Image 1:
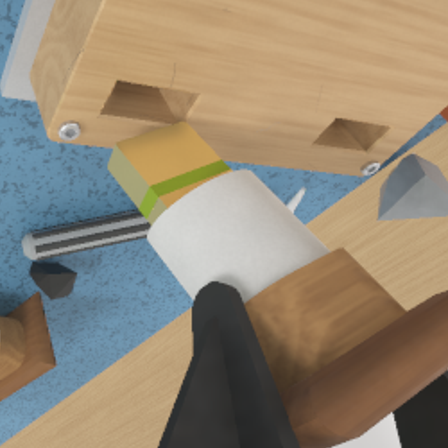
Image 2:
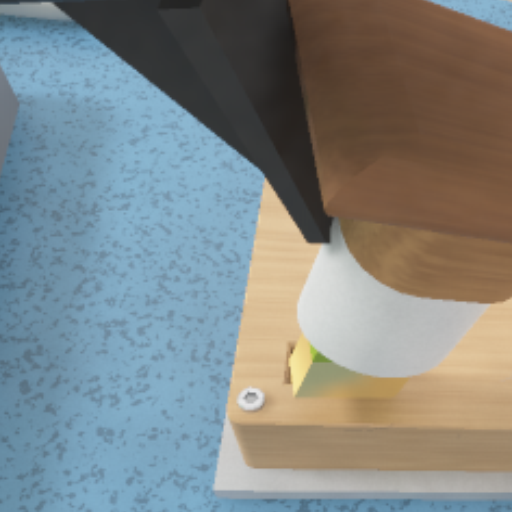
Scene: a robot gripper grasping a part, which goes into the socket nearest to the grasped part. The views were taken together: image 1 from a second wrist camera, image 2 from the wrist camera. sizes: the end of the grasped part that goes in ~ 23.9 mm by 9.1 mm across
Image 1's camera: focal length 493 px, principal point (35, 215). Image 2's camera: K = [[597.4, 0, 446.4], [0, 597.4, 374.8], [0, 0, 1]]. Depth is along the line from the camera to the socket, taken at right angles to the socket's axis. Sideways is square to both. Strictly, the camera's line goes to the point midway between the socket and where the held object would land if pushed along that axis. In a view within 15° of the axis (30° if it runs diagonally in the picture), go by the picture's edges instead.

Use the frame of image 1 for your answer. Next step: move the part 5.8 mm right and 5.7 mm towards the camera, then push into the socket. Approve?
No. Tilt the part's back end 12 degrees left and 13 degrees towards the camera, pivoting on its tip. Turn it 12 degrees clockwise, as seen from its back end. Then make that move, and guide it straight in.
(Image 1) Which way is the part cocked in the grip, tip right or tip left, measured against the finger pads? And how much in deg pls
Left, 30 degrees
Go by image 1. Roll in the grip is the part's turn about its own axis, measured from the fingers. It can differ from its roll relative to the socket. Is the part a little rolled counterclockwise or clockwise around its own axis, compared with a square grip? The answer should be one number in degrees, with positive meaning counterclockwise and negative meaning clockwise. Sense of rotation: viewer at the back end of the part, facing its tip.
18
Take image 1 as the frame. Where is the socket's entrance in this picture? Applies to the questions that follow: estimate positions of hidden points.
(151, 106)
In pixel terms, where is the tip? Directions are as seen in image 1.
(145, 143)
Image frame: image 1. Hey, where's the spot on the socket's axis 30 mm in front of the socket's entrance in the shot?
(194, 187)
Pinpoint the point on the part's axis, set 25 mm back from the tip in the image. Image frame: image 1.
(202, 210)
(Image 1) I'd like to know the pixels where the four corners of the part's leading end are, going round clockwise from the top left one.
(115, 142), (182, 121), (171, 143), (107, 165)
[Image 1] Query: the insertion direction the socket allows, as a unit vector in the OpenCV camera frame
[-0.19, -0.77, 0.61]
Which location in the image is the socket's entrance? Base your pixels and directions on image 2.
(342, 364)
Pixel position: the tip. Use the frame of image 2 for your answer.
(342, 381)
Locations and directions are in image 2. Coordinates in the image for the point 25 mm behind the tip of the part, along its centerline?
(380, 320)
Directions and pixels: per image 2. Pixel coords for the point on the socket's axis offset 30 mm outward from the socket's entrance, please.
(342, 285)
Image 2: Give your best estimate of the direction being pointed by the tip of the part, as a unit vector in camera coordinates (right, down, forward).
[-0.44, 0.49, 0.75]
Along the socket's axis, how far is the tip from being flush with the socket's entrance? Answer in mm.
5.7 mm
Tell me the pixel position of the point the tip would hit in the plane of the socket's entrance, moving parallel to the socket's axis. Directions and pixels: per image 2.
(342, 393)
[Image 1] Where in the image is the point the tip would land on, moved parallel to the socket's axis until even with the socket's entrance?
(138, 129)
